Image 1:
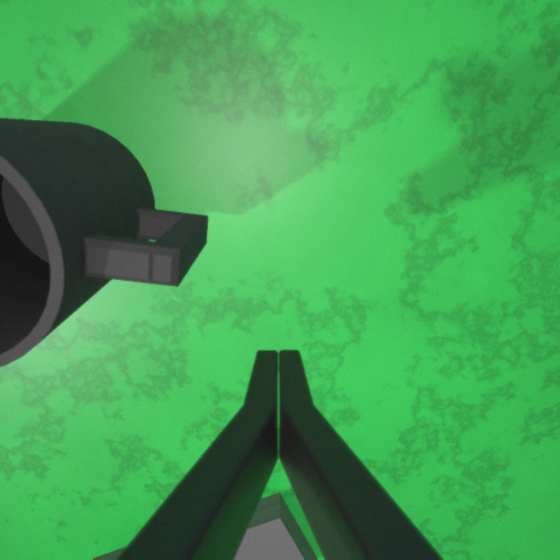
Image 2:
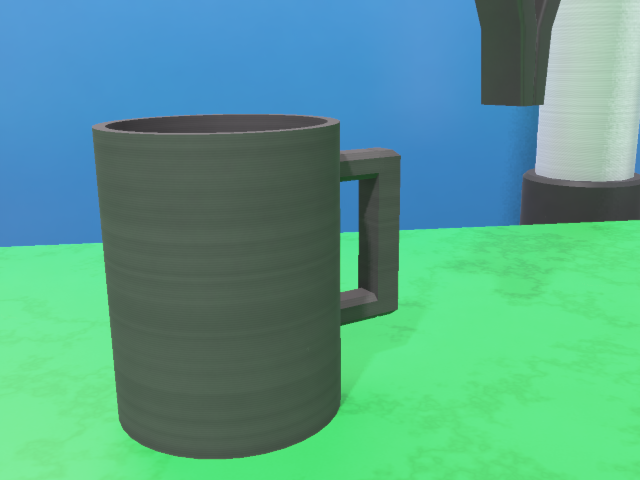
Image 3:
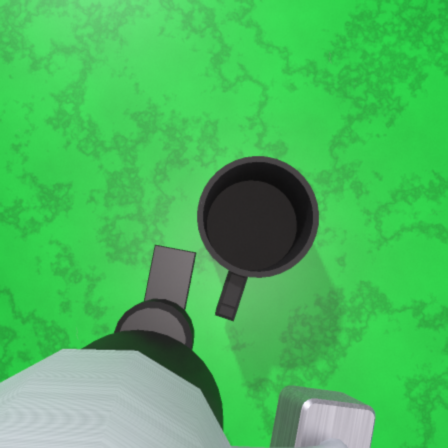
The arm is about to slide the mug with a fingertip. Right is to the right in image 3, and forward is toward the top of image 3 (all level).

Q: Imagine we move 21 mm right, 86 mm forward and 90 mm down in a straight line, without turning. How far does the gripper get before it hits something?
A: About 71 mm
